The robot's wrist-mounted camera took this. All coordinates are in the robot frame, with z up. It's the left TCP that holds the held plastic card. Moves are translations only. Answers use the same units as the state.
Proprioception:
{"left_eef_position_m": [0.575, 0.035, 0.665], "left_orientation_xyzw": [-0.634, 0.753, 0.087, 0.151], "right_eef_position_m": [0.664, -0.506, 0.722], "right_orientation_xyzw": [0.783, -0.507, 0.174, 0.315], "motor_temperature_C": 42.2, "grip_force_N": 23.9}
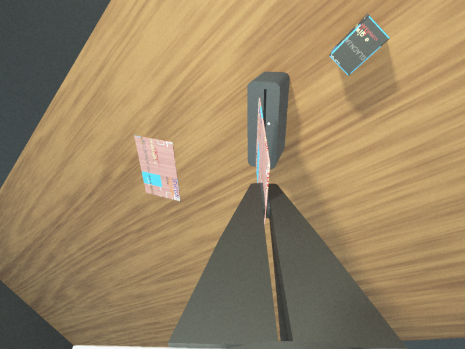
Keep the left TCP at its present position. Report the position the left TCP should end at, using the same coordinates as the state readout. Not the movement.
[0.575, 0.035, 0.665]
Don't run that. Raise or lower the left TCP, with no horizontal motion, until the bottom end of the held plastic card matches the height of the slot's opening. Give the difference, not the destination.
[0.000, 0.000, -0.019]
